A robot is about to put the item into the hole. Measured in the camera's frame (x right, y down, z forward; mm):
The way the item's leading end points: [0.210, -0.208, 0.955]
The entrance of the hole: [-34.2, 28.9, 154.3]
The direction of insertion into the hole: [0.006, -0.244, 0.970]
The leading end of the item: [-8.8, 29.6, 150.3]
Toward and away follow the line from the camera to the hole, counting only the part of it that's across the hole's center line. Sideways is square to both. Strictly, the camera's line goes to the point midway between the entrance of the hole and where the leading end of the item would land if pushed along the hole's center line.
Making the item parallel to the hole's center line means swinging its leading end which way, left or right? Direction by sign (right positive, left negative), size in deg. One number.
-11.7

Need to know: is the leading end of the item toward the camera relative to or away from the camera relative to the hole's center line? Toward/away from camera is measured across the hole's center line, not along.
Toward

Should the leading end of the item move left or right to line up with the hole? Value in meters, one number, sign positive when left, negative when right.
0.0241
